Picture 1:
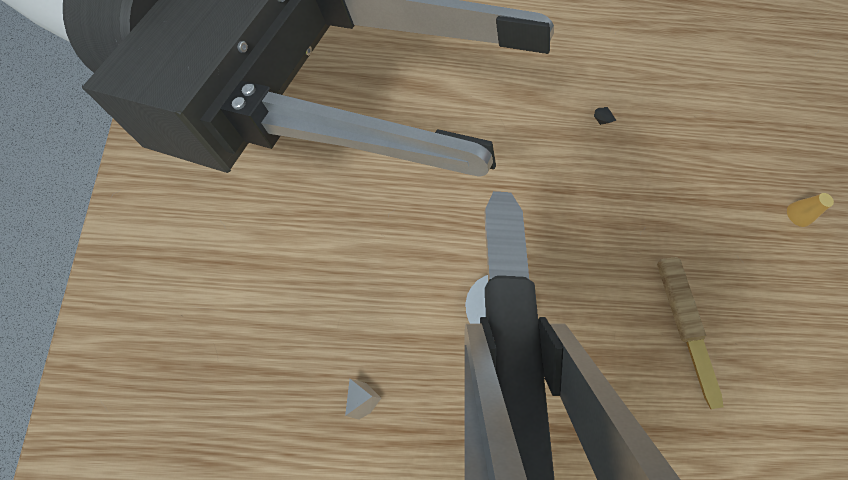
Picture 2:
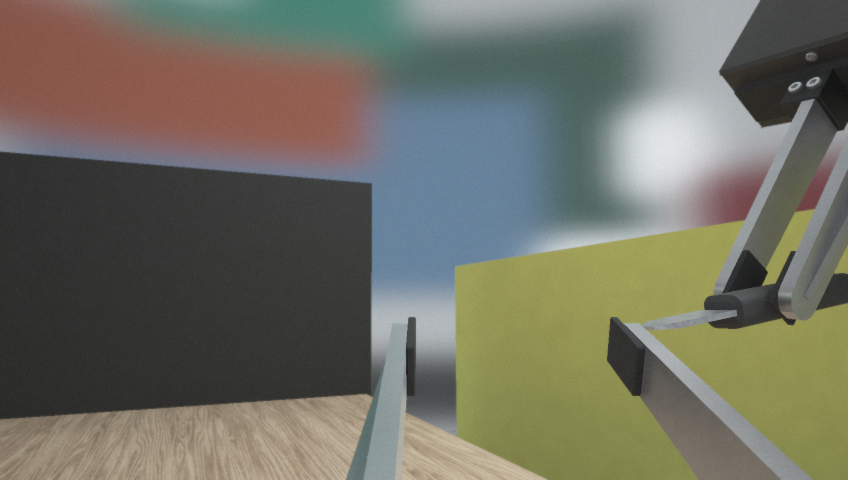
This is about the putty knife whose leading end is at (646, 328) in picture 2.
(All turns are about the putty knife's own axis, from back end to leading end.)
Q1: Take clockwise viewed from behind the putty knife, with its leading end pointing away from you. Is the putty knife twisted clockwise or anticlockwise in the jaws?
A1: clockwise
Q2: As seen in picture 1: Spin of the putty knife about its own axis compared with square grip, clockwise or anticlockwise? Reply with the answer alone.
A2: clockwise
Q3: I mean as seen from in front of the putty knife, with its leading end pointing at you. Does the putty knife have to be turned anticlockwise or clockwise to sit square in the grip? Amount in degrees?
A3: 6.6 degrees clockwise
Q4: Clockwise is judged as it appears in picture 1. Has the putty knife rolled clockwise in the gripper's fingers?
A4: yes
